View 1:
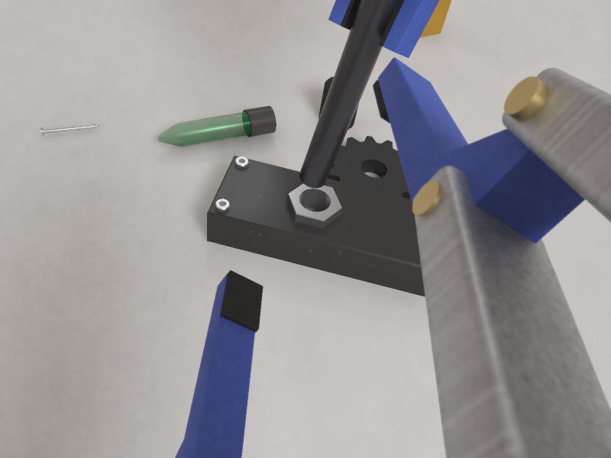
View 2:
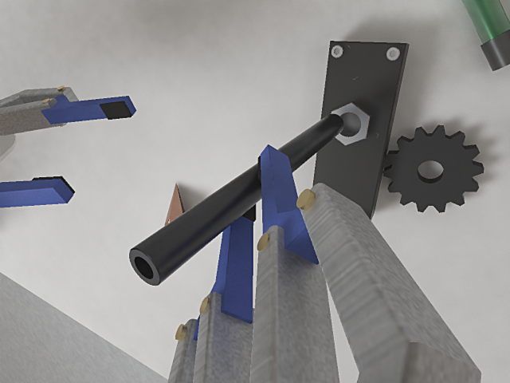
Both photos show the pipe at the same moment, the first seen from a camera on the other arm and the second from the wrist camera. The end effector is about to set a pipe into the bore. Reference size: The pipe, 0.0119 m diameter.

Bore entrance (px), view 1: (315, 200)
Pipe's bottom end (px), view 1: (312, 177)
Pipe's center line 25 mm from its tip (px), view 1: (328, 138)
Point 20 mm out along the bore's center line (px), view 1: (321, 168)
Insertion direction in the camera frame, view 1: [-0.13, 0.66, 0.74]
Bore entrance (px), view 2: (348, 124)
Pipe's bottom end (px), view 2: (333, 124)
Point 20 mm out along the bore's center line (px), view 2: (340, 130)
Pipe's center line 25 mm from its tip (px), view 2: (315, 138)
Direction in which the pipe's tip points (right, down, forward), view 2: [0.54, -0.43, 0.72]
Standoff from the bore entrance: 18 mm
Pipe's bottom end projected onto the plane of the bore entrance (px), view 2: (341, 119)
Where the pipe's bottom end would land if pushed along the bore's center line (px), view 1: (307, 205)
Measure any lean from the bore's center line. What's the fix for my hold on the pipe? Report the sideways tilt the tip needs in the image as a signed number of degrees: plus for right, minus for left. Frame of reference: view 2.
-5°
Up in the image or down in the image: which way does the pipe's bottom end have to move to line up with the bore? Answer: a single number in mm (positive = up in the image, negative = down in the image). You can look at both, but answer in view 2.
-3
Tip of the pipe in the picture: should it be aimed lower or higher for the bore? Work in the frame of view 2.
lower
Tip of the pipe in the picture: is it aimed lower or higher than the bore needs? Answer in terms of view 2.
higher
